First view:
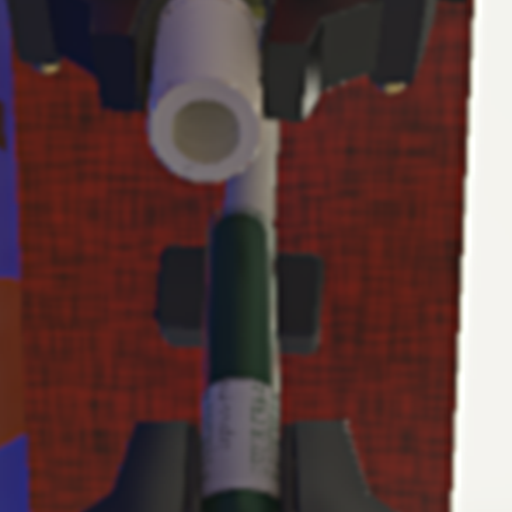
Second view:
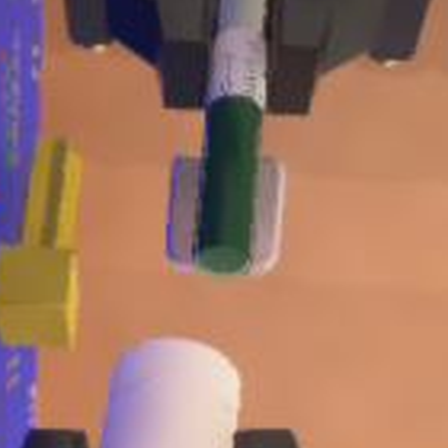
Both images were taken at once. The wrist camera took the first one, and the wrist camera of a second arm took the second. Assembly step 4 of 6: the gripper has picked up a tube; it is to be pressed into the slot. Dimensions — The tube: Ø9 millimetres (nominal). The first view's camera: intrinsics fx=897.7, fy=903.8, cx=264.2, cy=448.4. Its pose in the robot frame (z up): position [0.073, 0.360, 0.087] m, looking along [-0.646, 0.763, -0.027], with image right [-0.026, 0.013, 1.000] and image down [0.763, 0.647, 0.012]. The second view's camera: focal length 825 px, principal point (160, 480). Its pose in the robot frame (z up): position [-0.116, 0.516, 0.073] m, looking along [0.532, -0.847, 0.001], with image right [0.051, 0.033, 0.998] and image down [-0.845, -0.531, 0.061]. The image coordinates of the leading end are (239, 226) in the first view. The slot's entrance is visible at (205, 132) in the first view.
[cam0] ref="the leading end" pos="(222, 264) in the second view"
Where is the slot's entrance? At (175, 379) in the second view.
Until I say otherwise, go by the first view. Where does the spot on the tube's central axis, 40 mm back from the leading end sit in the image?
(240, 496)
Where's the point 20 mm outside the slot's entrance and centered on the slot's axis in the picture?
(204, 214)
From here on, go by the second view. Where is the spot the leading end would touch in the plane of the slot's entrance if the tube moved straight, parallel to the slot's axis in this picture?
(211, 373)
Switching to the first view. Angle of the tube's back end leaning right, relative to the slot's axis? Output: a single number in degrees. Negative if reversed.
0
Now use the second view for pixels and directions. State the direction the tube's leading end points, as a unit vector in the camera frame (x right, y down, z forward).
[-0.10, 0.93, -0.36]
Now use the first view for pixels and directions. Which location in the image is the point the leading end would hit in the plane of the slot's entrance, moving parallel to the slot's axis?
(237, 143)
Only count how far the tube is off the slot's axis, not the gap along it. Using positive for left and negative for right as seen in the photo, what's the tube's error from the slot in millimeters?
-4.7 mm
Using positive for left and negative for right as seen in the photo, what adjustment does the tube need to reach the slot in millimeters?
+4.7 mm
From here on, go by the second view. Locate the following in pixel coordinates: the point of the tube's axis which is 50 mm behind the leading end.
(242, 12)
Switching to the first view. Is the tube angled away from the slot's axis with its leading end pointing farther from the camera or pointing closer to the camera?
Closer
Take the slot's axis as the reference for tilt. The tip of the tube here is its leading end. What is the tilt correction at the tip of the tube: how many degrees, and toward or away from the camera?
11° away from the camera
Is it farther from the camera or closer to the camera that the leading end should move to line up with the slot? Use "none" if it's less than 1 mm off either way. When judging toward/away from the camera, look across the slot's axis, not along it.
Closer
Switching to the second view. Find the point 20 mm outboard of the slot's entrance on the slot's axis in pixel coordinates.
(189, 272)
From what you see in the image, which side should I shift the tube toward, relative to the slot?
The left
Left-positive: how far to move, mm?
4.6 mm
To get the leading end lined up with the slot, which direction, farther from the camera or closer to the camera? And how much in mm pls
Farther, 2.0 mm
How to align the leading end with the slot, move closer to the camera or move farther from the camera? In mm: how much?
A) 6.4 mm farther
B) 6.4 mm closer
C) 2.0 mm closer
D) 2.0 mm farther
D
